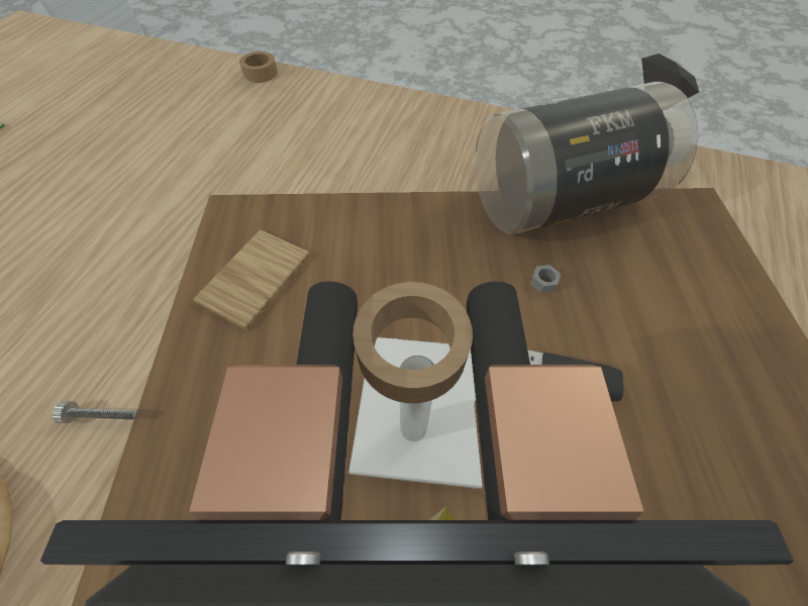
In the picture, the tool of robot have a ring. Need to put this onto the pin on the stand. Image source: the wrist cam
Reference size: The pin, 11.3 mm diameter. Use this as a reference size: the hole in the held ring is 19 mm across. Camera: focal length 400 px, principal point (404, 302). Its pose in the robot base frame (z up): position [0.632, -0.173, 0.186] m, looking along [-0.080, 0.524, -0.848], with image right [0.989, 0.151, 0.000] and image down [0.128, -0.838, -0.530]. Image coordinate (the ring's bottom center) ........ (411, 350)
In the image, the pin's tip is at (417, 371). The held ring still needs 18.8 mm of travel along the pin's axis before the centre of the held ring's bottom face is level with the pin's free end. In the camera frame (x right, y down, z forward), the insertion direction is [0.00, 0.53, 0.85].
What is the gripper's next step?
It's lined up and straight, so guide it straight on.

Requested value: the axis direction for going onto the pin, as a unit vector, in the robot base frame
[0.00, 0.00, -1.00]

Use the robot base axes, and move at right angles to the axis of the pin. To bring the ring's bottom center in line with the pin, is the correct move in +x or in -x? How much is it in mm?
+x, 2 mm

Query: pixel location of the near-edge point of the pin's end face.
(417, 387)

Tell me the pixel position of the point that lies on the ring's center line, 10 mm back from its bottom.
(412, 331)

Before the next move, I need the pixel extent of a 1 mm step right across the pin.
3.4

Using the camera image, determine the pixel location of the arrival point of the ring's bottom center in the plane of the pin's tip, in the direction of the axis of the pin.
(410, 378)

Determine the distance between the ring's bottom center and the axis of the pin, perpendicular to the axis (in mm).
3 mm
